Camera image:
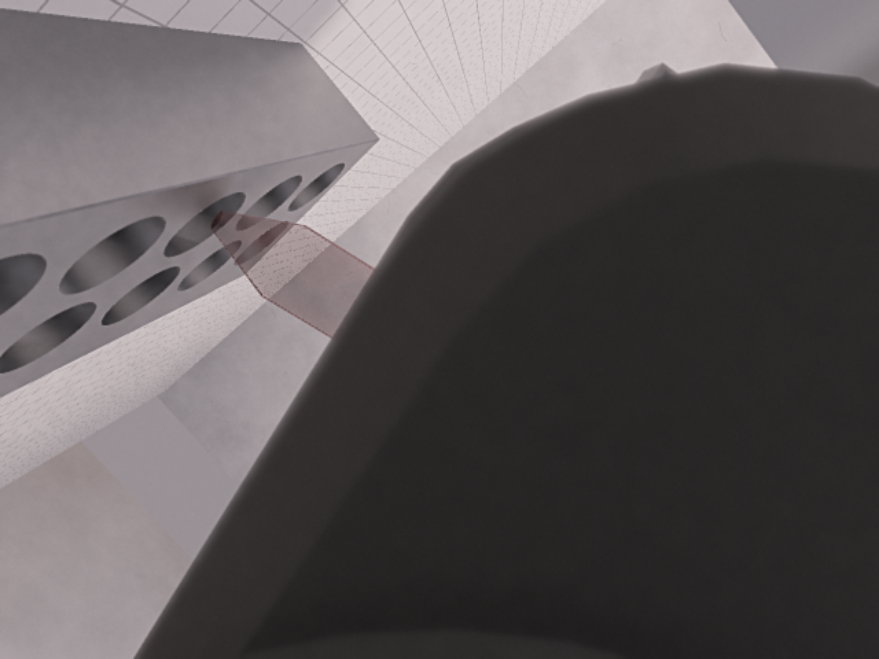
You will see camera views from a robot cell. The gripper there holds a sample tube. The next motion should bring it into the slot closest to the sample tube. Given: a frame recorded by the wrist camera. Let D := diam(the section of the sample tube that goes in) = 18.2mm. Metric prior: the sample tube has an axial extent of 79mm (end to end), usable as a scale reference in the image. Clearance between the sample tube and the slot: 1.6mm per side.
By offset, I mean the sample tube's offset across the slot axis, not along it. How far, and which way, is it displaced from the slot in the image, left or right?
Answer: 2.4 mm right
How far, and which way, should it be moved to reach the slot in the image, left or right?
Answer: 2.4 mm left
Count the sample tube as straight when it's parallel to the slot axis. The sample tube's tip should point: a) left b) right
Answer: b
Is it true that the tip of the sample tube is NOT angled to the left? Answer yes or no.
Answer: no
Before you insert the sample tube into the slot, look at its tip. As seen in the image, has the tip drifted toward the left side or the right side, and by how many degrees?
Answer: The left side, 18 degrees
